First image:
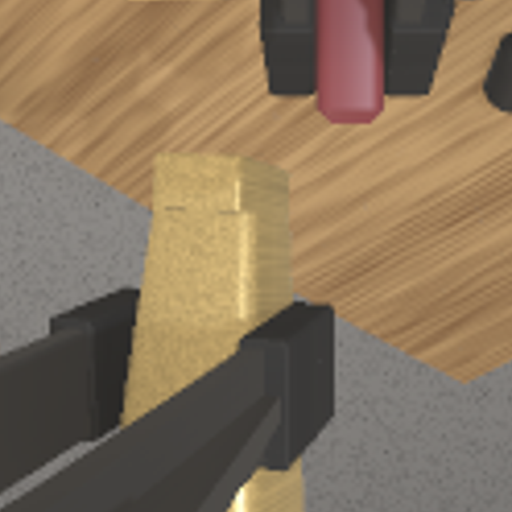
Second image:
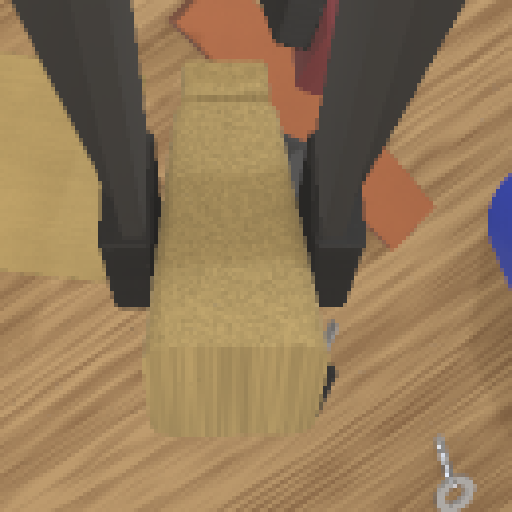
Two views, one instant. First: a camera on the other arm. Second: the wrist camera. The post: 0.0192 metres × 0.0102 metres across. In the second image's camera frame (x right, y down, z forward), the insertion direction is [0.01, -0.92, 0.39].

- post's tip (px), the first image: (349, 120)
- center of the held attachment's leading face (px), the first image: (226, 163)
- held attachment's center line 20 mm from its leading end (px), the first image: (219, 283)
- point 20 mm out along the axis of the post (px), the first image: (349, 244)
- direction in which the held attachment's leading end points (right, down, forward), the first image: [0.04, -0.98, 0.20]
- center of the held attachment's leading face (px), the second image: (224, 108)
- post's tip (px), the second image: (335, 74)
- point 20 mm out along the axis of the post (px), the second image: (342, 163)
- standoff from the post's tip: 0.0075 m
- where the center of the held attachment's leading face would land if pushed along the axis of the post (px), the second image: (223, 75)
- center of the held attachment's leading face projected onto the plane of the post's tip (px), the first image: (225, 117)
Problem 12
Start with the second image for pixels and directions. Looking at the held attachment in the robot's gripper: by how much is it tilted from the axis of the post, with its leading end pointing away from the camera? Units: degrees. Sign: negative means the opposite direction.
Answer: 12
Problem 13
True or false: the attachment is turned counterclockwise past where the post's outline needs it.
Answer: True
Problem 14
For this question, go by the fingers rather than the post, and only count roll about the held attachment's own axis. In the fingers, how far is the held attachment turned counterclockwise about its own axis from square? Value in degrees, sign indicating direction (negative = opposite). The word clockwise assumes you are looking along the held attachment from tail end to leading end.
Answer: 0
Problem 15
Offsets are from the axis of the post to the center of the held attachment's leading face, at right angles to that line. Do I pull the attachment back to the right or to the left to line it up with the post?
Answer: right
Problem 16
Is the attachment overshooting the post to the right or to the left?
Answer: left
